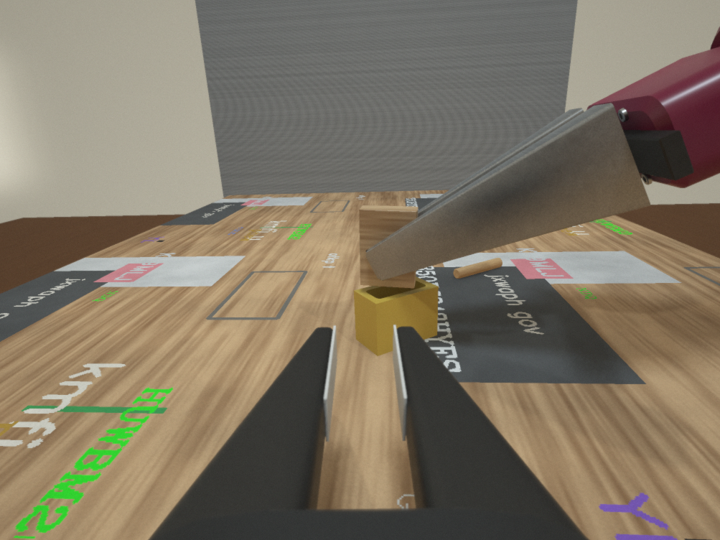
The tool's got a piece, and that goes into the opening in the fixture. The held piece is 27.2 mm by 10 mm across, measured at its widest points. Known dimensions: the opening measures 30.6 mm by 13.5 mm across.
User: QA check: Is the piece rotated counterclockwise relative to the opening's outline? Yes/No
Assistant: No
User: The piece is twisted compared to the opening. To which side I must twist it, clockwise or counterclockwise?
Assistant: Counterclockwise
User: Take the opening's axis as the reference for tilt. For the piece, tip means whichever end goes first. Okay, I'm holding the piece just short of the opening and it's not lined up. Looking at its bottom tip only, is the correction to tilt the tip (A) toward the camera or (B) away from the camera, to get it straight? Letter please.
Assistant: A
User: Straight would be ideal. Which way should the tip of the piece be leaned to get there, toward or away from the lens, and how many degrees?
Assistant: Toward the lens, 2.0°
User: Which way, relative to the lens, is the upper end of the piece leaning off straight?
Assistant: Toward the lens
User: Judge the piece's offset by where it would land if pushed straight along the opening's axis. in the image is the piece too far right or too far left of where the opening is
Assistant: too far left
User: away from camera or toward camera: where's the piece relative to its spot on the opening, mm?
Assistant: toward camera, 3 mm
